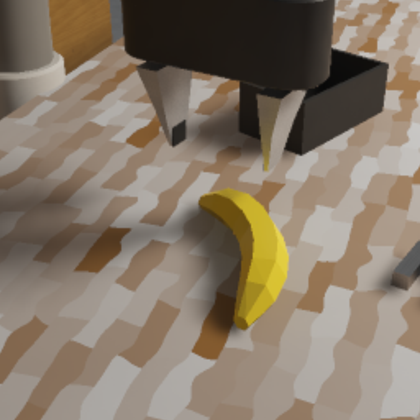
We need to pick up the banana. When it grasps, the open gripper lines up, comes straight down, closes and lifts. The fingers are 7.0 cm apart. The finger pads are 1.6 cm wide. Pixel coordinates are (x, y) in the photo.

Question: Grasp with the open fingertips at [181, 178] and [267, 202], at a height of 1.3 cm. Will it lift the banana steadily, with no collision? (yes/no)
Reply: no
